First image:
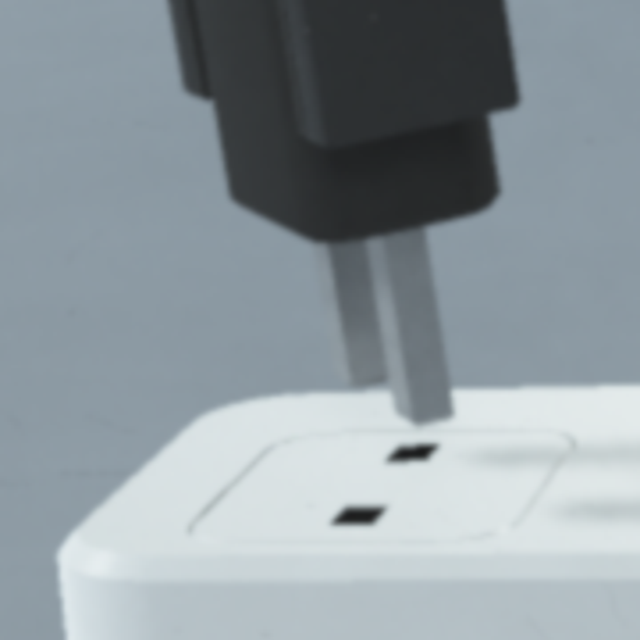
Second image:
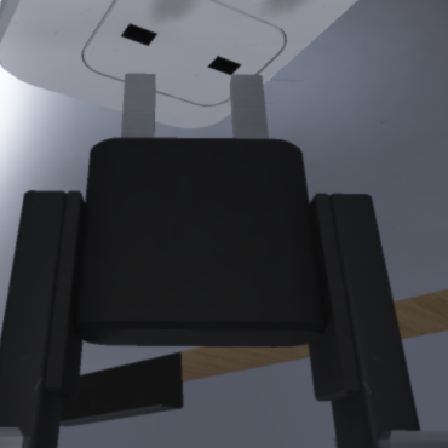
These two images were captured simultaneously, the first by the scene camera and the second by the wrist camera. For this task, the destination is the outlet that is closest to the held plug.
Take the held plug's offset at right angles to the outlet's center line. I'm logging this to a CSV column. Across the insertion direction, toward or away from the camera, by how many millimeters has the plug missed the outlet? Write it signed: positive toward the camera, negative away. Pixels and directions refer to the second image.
1
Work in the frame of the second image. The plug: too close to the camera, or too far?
Too close
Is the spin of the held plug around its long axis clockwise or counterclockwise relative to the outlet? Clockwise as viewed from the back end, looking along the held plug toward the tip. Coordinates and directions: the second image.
Counterclockwise
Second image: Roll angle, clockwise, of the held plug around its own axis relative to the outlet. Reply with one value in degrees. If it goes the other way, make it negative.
-29
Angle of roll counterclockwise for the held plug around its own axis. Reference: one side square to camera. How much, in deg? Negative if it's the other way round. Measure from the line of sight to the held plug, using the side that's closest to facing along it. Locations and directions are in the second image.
-3
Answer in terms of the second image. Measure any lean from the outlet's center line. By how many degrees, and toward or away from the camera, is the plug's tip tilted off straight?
4 degrees, toward the camera.
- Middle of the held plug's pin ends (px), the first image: (393, 399)
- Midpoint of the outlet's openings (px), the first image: (386, 483)
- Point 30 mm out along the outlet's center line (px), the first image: (362, 173)
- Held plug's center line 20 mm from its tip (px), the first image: (359, 192)
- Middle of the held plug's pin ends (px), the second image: (193, 78)
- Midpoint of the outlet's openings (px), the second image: (183, 51)
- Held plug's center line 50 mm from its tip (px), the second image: (198, 336)
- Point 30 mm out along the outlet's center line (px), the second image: (191, 170)
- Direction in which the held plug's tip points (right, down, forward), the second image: [0.01, -0.84, 0.54]
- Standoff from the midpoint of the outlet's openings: 9 mm
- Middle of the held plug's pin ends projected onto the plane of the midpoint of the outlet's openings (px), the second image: (190, 48)
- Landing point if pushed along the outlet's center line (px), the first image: (400, 485)
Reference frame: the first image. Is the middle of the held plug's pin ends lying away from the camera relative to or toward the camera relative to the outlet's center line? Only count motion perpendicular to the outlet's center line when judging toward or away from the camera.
Toward
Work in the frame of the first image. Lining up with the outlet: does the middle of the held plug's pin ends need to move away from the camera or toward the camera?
Away
